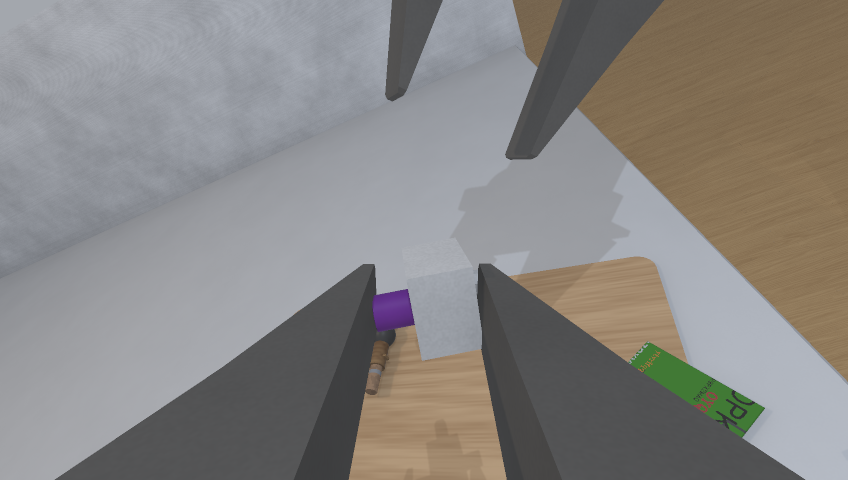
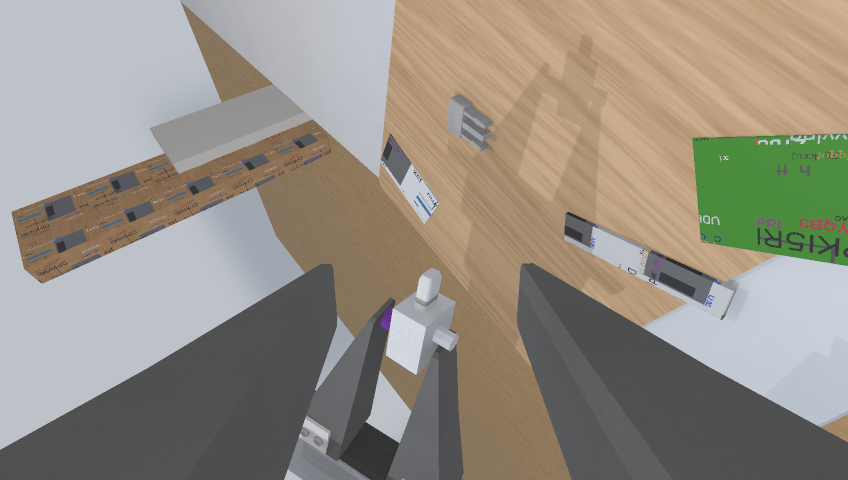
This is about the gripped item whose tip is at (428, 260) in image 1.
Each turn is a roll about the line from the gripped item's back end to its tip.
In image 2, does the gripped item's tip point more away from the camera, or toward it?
Toward
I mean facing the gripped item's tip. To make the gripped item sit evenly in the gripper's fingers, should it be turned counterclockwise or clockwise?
Counterclockwise
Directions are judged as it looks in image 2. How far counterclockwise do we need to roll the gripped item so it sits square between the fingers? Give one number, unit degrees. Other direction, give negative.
+9
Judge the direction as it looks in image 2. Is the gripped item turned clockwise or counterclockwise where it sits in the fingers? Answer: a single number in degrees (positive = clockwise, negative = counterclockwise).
+9
